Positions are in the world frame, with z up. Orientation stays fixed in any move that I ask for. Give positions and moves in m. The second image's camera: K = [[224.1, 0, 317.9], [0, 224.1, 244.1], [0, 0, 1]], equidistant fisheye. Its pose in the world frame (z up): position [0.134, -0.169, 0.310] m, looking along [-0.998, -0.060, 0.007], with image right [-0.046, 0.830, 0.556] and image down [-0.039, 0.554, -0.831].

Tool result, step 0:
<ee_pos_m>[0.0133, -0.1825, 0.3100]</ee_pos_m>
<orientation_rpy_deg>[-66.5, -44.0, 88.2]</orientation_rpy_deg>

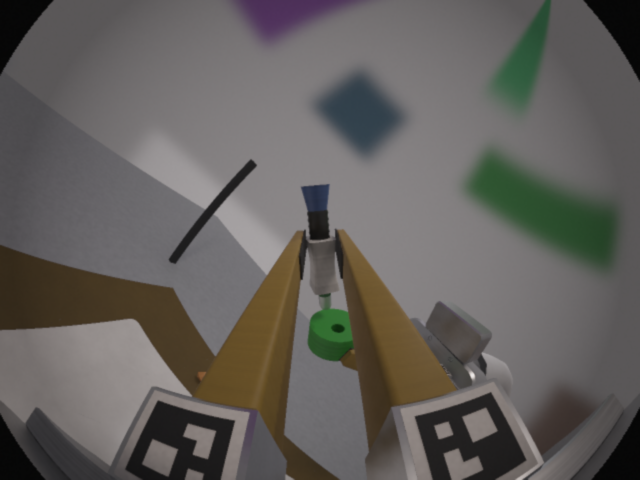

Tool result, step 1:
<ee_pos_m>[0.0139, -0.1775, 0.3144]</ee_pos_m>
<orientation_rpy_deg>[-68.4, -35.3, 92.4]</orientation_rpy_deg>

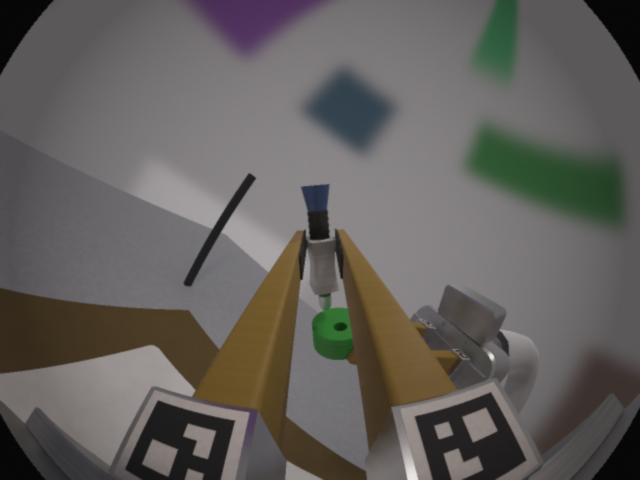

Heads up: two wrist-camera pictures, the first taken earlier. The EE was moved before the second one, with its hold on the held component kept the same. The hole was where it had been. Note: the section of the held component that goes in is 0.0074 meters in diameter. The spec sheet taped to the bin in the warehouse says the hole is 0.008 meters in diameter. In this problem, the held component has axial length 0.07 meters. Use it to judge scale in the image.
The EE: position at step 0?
[0.0133, -0.1825, 0.3100]

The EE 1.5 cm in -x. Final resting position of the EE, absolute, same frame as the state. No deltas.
[-0.0011, -0.1775, 0.3144]

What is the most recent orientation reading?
[-68.4, -35.3, 92.4]
